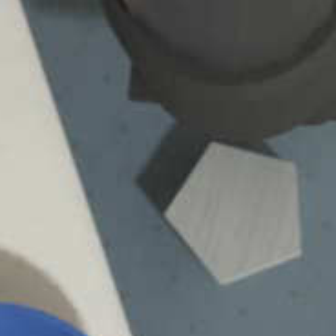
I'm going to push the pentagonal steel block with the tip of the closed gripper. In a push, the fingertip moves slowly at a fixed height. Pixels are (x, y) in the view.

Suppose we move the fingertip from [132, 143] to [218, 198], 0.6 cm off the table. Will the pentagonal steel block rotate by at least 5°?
No.

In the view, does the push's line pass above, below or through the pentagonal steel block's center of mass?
Through it

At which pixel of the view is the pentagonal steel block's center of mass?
[240, 214]

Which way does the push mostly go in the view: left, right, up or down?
right
